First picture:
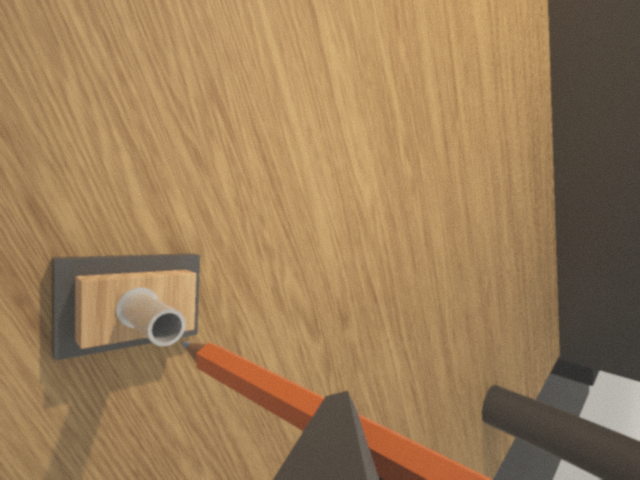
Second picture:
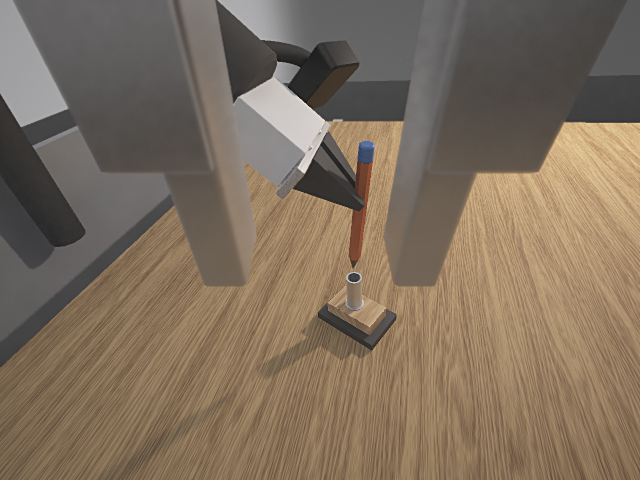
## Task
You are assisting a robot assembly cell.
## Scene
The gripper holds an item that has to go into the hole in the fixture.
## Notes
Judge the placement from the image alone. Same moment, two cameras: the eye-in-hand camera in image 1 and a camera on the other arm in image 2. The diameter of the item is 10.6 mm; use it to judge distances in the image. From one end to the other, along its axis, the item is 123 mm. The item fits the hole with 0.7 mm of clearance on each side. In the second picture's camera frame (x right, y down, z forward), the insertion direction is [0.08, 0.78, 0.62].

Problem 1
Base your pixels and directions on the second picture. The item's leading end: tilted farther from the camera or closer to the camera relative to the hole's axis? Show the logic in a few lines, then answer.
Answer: If it were straight, the item would be seen about 47° from end-on
It's seen about 42° from end-on
Its rear end leans 47 - 42 = 5° closer to the camera, so its leading end points farther from the camera
So: Farther
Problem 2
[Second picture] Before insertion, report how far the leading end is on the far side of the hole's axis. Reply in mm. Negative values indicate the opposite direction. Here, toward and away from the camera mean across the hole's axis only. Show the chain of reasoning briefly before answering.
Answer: The second picture: leading end at (353, 268), hole at (354, 277)
The first picture: leading end at (184, 343), hole at (167, 327)
Let g be the gap along the axis, d the offset away from the second picture's camera, and s the offset to the right in the second picture
s ≈ -0.7 mm
In the second picture it looks 8.0 mm out along the axis: 0.71 g + 0.7 d = 8.0
In the first picture it looks 8.6 mm out along the axis: 0.45 g - 0.87 d + 0.19 s = 8.6
Solving: g = 14.0 mm, d = -2.8 mm
So: -2.8
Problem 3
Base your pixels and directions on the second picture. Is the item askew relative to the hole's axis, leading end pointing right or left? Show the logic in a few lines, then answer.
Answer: Leading end at (353, 268)
50 mm back along its center line: (357, 227)
If it were straight, that would be at (351, 223)
The difference has a component of 5.7 px right
At about 1.24 px/mm, that's 5.7 / 1.24 = 4.6 mm
Its rear end leans asin(4.6 / 50) = 5° that way, so its leading end points left
So: Left
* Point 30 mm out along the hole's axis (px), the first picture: (200, 350)
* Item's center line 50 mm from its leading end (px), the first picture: (275, 393)
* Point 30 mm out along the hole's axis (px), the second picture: (353, 253)
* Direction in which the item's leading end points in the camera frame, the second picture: [-0.01, 0.73, 0.69]
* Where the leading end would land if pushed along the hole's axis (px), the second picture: (353, 279)
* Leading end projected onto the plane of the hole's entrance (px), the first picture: (169, 333)
